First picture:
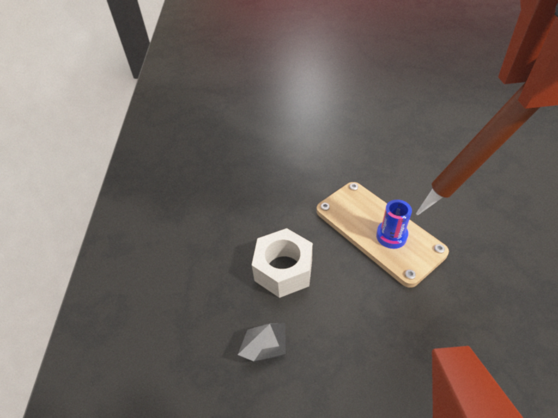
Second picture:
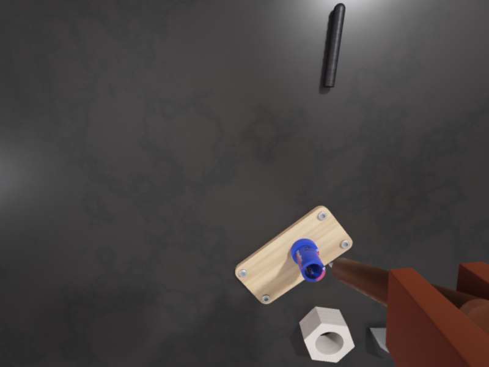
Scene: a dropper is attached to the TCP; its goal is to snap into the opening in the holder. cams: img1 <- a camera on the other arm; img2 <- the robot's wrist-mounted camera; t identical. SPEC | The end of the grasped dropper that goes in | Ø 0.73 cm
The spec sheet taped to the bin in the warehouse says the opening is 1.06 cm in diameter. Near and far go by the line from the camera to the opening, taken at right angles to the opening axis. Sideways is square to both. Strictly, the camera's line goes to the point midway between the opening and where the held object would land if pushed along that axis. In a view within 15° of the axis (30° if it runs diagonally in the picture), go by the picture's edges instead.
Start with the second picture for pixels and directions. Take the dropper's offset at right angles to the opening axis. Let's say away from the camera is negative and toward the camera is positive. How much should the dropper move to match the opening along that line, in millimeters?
-3 mm
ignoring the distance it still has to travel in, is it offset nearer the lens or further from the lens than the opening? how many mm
nearer the lens, 3 mm
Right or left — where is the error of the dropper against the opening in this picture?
Right
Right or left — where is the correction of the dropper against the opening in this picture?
Left
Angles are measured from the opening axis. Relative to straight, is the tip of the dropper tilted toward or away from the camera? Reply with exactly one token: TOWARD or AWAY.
AWAY
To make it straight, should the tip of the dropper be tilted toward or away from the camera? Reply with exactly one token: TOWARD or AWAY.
TOWARD
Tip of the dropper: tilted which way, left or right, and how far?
10.6° to the left
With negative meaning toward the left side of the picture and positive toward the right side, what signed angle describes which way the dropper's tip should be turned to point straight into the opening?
+10.6°
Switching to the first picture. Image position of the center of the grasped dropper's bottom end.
x=417, y=214
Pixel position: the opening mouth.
x=398, y=209
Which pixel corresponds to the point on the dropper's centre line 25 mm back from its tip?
x=446, y=183
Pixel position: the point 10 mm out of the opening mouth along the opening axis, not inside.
x=401, y=197
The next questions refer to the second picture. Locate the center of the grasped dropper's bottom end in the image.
x=329, y=264
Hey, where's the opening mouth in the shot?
x=313, y=271
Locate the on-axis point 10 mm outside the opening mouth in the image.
x=318, y=281
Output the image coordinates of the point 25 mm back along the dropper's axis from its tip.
x=346, y=270
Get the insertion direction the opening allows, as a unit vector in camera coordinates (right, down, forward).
[0.01, -0.25, 0.97]
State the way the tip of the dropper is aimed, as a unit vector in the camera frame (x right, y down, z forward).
[0.02, 0.16, 0.99]
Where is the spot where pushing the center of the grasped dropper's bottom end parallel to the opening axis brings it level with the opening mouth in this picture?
x=327, y=259
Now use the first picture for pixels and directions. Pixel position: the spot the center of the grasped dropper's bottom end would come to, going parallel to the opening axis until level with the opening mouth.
x=415, y=219
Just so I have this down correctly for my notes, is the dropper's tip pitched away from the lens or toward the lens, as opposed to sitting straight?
Toward
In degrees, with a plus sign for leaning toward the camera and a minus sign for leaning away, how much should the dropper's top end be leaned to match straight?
+10.6°
